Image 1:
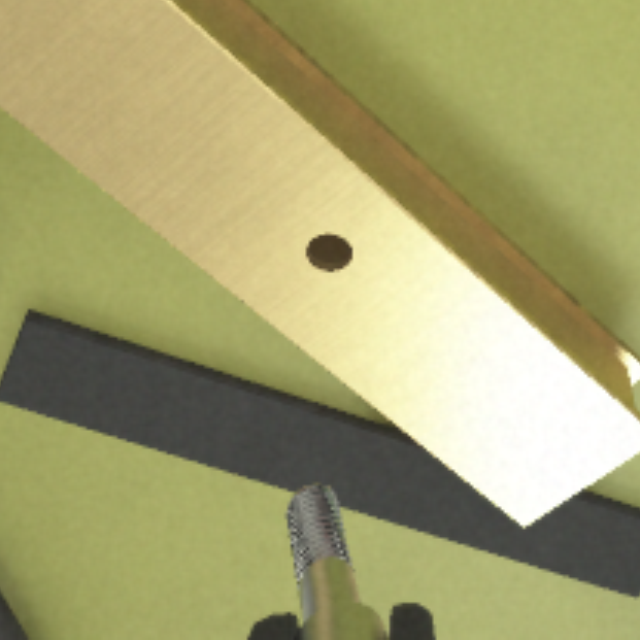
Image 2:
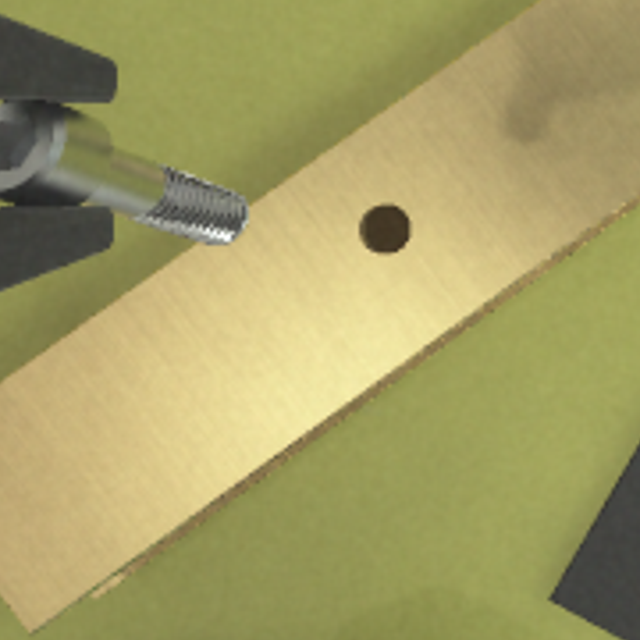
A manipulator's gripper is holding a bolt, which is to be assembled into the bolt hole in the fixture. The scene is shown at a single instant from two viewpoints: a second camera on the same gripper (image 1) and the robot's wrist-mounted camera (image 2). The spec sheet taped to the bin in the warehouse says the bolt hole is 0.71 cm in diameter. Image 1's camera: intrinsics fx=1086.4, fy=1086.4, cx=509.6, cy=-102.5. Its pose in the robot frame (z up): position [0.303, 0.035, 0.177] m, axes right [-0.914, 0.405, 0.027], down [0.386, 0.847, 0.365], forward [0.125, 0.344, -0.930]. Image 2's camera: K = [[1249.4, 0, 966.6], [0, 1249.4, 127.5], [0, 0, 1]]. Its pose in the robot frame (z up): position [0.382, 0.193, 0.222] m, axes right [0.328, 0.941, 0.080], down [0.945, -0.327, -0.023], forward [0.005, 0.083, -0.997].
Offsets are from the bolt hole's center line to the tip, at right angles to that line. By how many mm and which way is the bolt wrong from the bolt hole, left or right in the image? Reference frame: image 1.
3 mm right

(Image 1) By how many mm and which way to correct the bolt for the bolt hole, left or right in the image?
3 mm left

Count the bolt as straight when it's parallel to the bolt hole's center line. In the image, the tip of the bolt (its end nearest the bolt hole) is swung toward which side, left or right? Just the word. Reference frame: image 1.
left

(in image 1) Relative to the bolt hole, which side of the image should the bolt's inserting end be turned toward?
Right

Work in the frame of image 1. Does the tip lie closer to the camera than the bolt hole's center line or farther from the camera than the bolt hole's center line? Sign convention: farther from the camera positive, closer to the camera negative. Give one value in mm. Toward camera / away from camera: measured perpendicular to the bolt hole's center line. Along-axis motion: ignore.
-1

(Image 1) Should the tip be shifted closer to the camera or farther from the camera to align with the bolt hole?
farther

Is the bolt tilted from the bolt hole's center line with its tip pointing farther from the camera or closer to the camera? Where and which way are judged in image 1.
farther

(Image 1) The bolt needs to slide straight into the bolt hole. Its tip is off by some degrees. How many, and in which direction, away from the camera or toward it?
17 degrees, away from the camera.
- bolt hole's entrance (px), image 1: (329, 252)
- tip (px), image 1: (311, 507)
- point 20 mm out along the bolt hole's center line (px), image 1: (310, 352)
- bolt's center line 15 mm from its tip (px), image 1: (330, 604)
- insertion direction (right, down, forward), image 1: [-0.03, -0.37, 0.93]
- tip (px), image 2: (224, 219)
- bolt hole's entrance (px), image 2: (385, 229)
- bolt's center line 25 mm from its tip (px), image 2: (21, 148)
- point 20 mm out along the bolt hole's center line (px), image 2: (322, 238)
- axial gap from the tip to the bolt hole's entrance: 44 mm
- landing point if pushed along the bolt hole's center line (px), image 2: (386, 203)
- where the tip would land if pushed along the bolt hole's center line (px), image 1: (353, 251)
